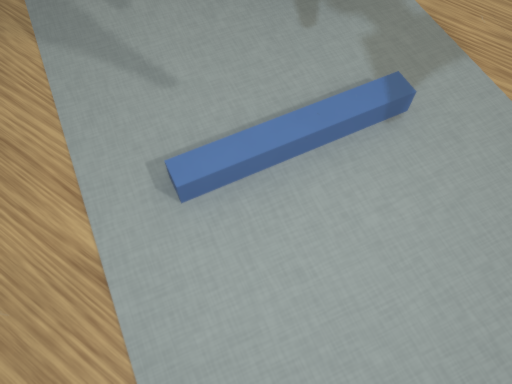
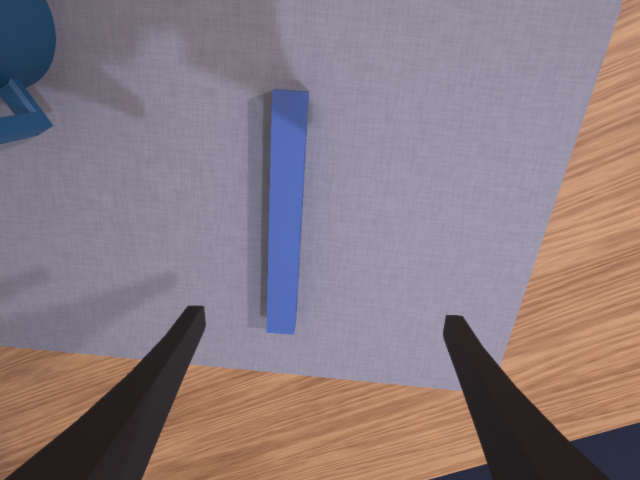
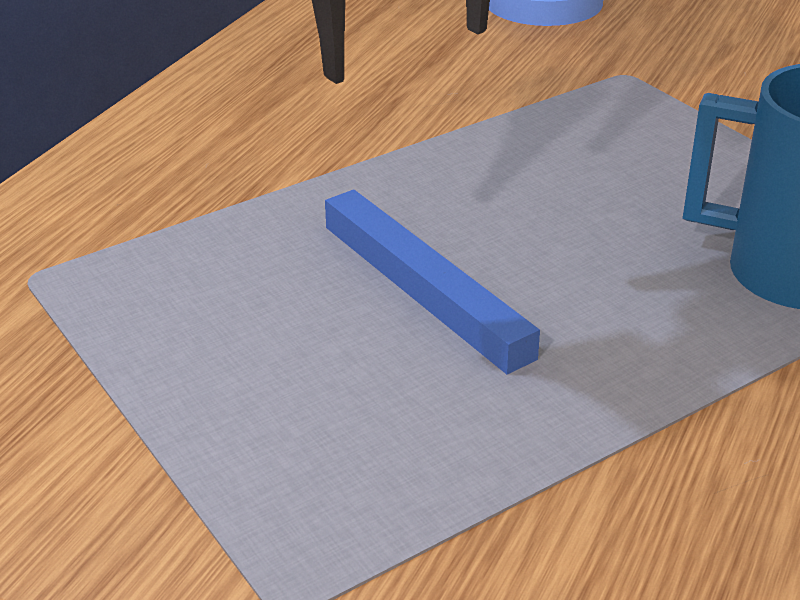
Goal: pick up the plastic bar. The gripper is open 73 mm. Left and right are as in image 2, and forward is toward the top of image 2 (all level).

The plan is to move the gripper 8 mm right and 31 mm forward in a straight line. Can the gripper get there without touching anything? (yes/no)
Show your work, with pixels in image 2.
Path of the gripper's tip: [324, 319] to [354, 224]
Height above the table: 147 mm to 147 mm
Nothing is in the way.
Answer: yes
